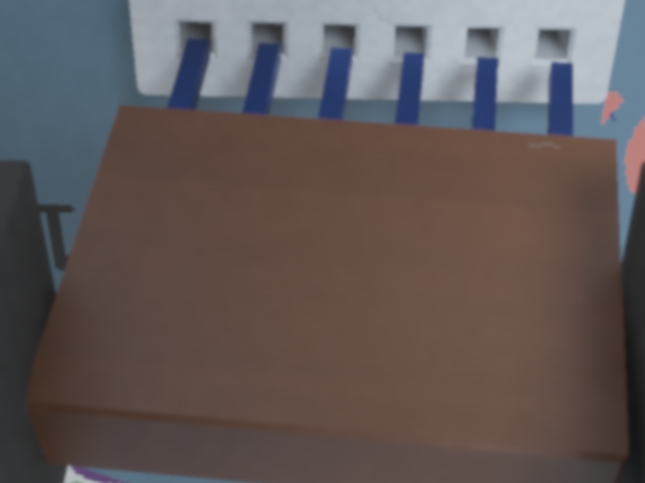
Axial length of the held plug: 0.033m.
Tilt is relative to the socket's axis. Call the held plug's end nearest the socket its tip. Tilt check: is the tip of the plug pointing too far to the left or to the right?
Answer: right

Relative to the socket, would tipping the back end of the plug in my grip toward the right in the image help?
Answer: Yes

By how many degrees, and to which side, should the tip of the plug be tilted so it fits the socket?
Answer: 7° to the left

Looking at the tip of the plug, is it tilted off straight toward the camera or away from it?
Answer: Toward

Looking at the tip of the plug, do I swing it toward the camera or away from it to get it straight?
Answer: Away
